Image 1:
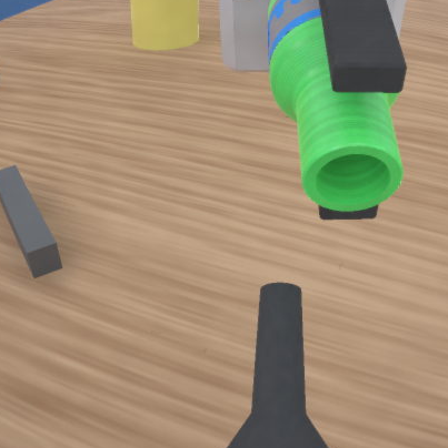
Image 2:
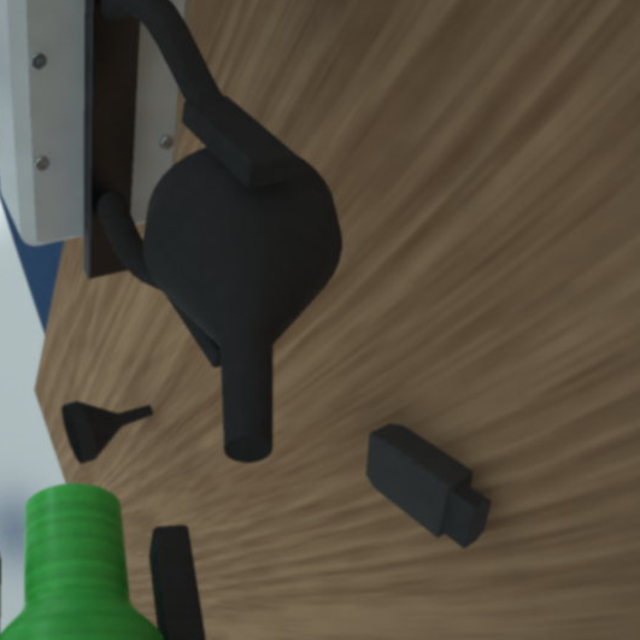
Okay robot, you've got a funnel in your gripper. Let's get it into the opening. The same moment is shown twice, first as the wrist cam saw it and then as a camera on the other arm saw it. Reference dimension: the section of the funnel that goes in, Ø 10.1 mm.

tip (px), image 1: [280, 290]
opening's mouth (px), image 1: [353, 180]
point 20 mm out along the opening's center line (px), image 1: [368, 285]
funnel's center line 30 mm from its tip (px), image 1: [278, 443]
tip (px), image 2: [248, 449]
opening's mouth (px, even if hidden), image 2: [72, 508]
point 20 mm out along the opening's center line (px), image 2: [69, 418]
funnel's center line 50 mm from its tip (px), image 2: [243, 254]
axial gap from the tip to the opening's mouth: 2.2 mm
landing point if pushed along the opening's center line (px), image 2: [251, 460]
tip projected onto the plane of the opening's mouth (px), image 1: [280, 280]

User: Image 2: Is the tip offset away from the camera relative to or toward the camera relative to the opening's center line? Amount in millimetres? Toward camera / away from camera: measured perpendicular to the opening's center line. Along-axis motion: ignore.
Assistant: toward, 6.8 mm

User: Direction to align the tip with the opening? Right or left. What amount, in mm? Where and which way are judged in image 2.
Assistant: left, 30.5 mm

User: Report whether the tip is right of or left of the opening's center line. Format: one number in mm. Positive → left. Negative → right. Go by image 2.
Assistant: -30.5

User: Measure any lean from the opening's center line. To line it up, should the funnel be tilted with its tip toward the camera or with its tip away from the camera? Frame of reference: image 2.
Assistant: Tilt it 2° with its tip toward the camera.

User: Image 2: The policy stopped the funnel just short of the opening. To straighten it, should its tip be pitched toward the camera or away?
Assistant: Its tip should be pitched toward the camera.

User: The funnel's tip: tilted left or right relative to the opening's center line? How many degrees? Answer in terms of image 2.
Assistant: left, 11°

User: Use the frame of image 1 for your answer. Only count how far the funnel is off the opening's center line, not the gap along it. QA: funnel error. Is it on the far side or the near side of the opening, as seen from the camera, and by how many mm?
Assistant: Far side, 27.7 mm

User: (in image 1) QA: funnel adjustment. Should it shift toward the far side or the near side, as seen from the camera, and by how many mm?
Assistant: Near side, 27.7 mm
